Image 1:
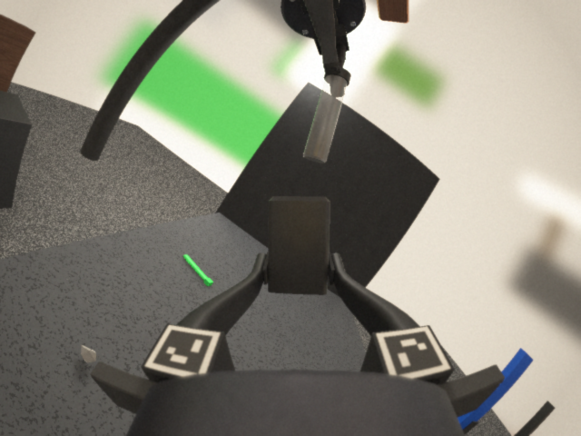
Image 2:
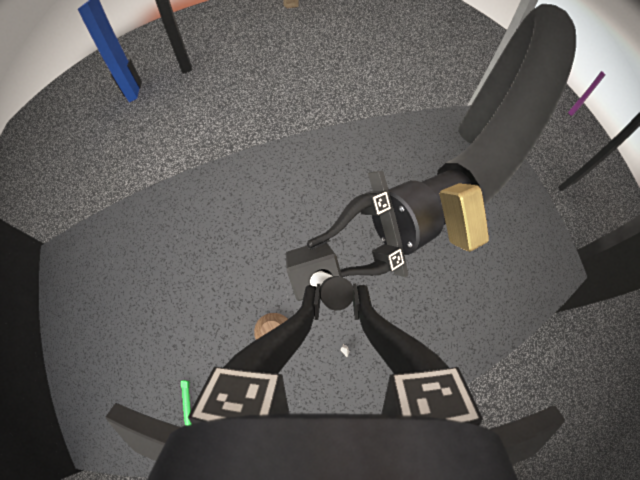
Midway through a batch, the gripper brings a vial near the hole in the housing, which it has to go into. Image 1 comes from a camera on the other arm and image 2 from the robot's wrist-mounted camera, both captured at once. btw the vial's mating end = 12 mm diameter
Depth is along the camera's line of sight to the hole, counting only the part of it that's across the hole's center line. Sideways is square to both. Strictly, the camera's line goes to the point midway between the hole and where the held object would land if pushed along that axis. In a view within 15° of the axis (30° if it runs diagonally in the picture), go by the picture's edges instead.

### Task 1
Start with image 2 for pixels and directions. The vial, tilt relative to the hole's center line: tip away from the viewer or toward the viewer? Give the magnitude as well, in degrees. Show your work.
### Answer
Tip at [320, 281]
50 mm back along its center line: [337, 293]
If it were straight, that would be at [336, 323]
The difference has a component of 25.3 px toward the viewer
At about 1.98 px/mm, that's 25.3 / 1.98 = 12.8 mm
Its tail end leans asin(12.8 / 50) = 15° that way, so its tip points away from the viewer
So: Away, 15°

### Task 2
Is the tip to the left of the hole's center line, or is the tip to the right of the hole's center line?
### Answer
Left

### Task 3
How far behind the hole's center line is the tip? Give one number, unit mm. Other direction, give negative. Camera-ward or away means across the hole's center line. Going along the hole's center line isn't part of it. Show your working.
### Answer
Image 2: tip at [320, 281], hole at [322, 279]
Image 1: tip at [314, 159], hole at [297, 198]
Let g be the gap along the axis, d the offset away from image 2's camera, and s the offset to the right in image 2
s ≈ -2.0 mm
In image 2 it looks 0.4 mm out along the axis: 0.4 g + 0.92 d + 0.01 s = 0.4
In image 1 it looks 19.5 mm out along the axis: 1.0 g + 0.07 s = 19.5
Solving: g = 19.6 mm, d = -8.1 mm
So: -8.1

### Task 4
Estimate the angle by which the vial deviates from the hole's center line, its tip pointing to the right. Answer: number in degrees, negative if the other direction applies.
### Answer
-6
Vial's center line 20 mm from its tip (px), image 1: [324, 123]
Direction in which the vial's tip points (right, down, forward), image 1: [-0.27, 0.95, 0.12]
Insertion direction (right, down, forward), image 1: [-0.02, 1.00, 0.01]
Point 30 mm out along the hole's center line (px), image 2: [330, 297]
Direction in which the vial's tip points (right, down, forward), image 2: [-0.14, 0.05, 0.99]
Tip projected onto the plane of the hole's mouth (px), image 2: [315, 270]
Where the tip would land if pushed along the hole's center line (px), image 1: [313, 198]

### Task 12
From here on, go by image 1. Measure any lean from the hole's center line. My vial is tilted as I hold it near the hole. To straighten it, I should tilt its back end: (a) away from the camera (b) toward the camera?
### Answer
a

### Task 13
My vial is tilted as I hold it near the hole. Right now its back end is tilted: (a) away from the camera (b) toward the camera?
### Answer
b
